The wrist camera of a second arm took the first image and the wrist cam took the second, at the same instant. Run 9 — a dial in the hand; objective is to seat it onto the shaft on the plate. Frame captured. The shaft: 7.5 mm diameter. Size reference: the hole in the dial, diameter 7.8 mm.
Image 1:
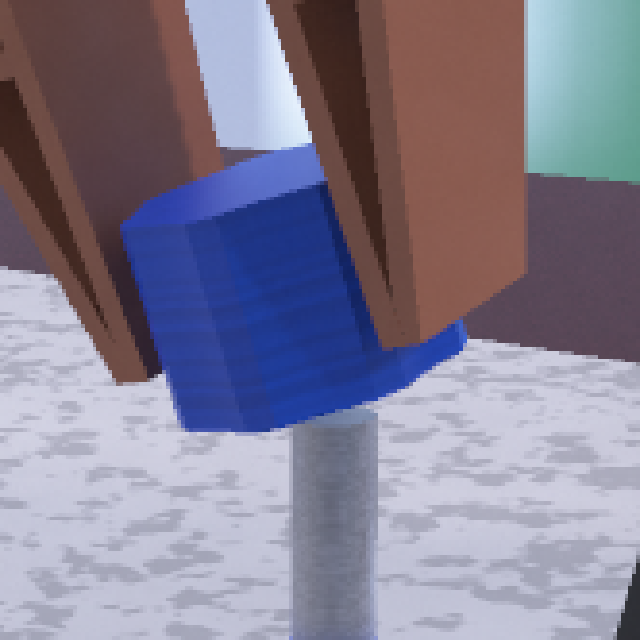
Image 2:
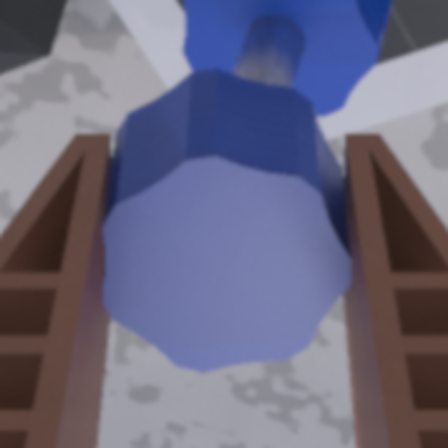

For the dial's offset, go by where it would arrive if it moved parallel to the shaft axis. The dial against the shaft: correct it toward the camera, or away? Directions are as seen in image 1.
away
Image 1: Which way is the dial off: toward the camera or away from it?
Toward the camera, 2 mm.
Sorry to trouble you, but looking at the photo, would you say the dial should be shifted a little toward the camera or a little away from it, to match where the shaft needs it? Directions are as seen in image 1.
away
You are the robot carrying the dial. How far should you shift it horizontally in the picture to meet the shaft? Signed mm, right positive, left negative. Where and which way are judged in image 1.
+1 mm
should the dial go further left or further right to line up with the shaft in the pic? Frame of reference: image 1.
further right
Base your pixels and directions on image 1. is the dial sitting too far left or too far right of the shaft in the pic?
too far left
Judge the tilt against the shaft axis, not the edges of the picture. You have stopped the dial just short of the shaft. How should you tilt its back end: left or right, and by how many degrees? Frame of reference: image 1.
Right, 15.3°
